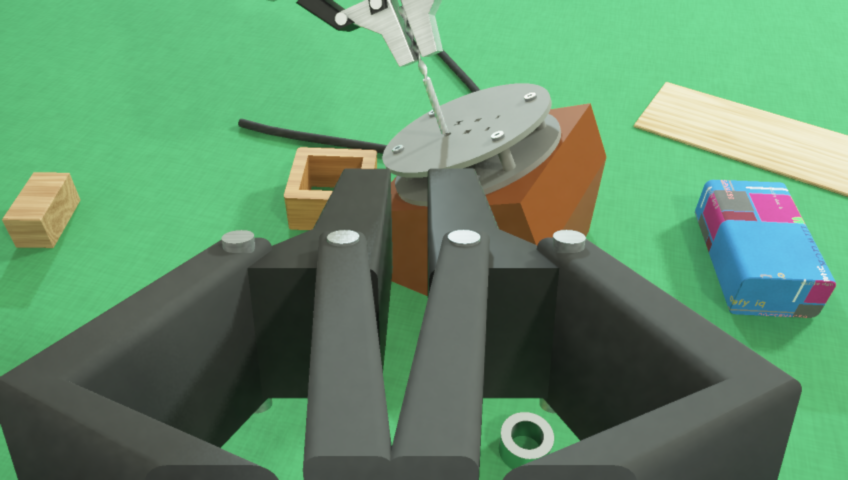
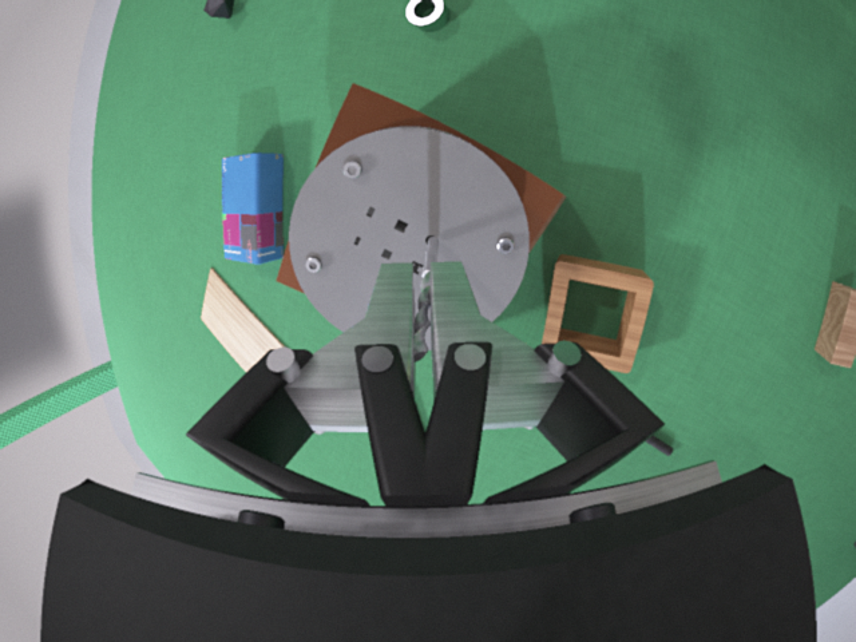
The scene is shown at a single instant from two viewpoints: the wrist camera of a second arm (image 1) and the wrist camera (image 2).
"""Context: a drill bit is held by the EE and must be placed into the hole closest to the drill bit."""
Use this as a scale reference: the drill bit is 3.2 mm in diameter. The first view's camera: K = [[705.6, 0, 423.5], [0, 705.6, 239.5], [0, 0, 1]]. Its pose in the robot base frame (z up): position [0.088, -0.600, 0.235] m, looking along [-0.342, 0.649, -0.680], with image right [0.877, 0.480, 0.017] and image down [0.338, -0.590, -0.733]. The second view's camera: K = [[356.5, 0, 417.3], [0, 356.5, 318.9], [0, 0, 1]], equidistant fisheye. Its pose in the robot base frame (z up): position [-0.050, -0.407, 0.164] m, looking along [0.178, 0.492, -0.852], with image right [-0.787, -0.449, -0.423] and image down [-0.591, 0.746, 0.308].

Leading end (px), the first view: (444, 133)
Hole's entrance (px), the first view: (447, 134)
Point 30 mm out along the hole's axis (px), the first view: (420, 69)
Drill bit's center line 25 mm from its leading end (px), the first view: (425, 78)
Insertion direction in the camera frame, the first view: [0.37, 0.81, 0.46]
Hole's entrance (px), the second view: (431, 240)
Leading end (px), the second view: (433, 241)
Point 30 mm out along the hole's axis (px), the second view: (431, 286)
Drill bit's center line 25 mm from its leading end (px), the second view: (428, 277)
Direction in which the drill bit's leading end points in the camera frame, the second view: [0.08, -0.53, 0.84]
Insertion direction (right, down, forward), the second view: [0.03, -0.54, 0.84]
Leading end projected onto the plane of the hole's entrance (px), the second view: (433, 240)
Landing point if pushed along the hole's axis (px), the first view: (445, 135)

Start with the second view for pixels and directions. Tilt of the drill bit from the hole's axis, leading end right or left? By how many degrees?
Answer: 3 degrees right

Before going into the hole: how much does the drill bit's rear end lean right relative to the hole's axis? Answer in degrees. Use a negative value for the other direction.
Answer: -3

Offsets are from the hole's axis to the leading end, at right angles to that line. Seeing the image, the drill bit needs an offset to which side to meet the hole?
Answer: The left

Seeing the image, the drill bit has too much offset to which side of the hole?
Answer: The right
